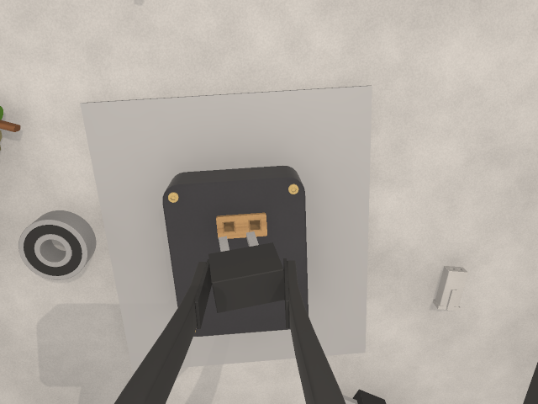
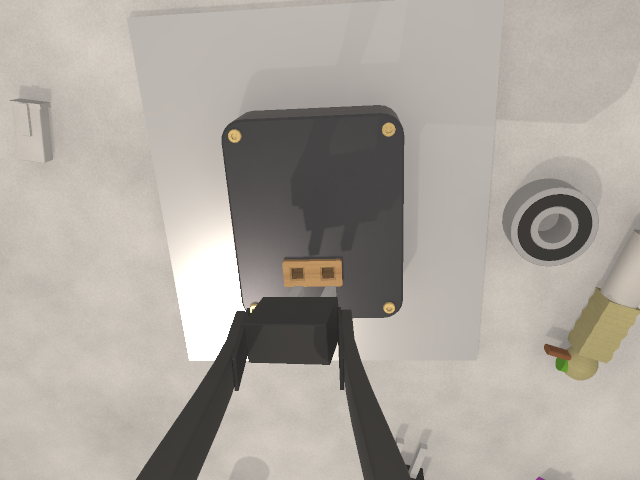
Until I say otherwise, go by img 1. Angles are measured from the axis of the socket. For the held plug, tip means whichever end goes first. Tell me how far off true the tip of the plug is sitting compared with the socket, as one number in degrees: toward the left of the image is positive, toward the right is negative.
8°

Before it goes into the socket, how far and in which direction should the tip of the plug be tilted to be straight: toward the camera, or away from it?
4° away from the camera

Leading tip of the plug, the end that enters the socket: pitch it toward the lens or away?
Away

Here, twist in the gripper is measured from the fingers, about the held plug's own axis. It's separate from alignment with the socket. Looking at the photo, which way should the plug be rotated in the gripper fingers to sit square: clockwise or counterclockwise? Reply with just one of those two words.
clockwise

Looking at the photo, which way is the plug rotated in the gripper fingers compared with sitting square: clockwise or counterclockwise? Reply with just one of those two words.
counterclockwise

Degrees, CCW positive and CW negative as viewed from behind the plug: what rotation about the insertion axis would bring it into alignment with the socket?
-3°

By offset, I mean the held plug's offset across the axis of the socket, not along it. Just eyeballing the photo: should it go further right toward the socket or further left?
It should go further right.

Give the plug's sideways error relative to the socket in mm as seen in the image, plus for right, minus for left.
-2 mm

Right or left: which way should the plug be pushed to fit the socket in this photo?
It should be pushed to the right.
